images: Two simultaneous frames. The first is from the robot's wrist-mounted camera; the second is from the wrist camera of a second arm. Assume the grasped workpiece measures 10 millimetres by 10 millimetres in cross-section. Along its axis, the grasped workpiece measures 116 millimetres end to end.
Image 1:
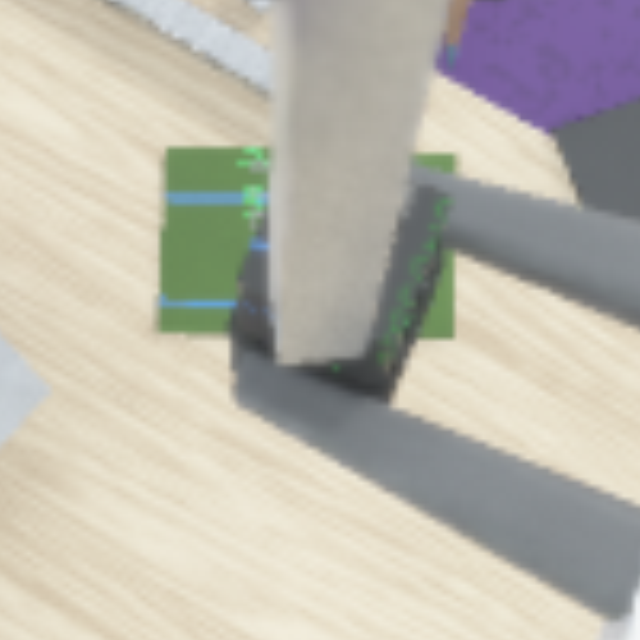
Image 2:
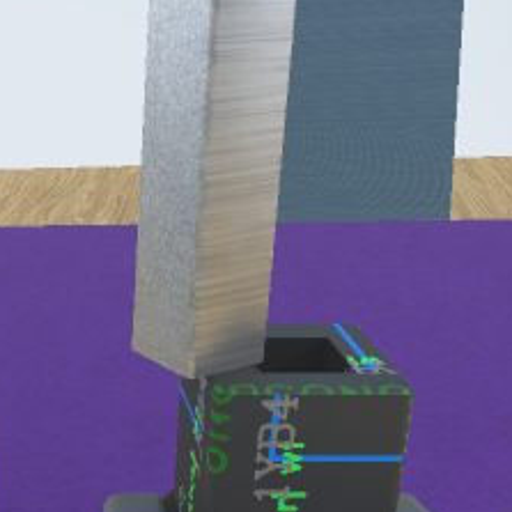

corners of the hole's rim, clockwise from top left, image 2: (232, 337), (327, 337), (356, 373), (253, 373)
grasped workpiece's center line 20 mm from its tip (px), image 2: (209, 164)
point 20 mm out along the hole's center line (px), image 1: (355, 180)
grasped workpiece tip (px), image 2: (196, 354)

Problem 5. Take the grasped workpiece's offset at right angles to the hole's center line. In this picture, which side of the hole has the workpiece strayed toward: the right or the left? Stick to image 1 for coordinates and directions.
It has strayed toward the left.
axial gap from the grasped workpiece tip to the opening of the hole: 0.1 mm
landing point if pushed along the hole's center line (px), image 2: (196, 355)
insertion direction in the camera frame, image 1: [-0.07, 0.29, 0.95]
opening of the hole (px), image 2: (291, 354)

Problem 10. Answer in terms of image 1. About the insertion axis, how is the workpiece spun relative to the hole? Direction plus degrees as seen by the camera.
CCW 29°
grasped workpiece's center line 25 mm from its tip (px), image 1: (325, 252)
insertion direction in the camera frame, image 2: [0.00, 0.94, 0.35]
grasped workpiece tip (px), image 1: (317, 317)
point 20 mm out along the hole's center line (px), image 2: (310, 165)
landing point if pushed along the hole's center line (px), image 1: (317, 318)

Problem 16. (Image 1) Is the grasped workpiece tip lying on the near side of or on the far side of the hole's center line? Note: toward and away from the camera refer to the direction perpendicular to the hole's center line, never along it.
near side

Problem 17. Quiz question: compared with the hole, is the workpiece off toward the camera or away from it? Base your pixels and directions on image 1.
Toward it
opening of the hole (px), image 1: (346, 238)
